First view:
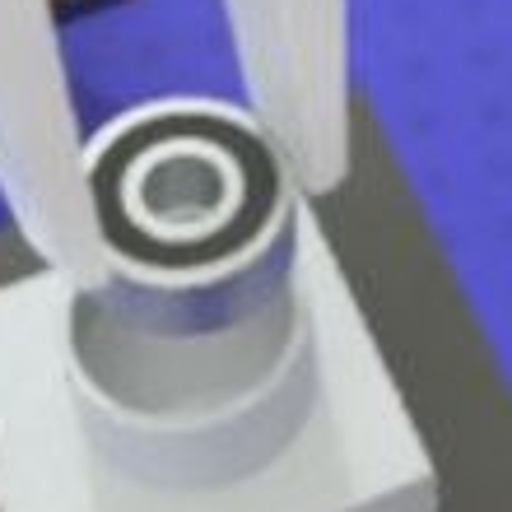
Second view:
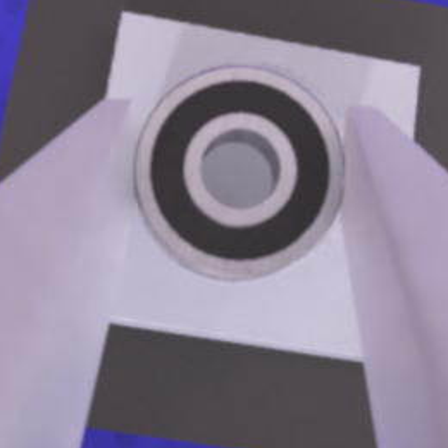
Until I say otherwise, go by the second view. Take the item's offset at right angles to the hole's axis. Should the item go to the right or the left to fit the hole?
It should go to the right.

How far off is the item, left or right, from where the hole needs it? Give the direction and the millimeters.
4 mm left

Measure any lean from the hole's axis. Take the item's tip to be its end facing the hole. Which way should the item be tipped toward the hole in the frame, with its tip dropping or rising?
dropping

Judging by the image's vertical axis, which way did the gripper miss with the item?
Down

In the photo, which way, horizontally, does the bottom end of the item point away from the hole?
Right

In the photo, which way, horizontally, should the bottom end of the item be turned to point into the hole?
Left
